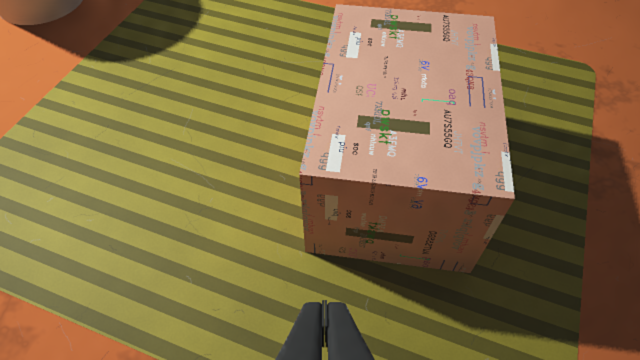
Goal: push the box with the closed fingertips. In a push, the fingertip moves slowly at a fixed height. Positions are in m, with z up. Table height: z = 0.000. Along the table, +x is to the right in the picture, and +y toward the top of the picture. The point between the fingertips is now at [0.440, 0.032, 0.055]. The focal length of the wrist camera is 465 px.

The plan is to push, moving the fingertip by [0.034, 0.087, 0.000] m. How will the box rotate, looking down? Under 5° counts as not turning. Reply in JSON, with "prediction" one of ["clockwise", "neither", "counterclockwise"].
{"prediction": "neither"}
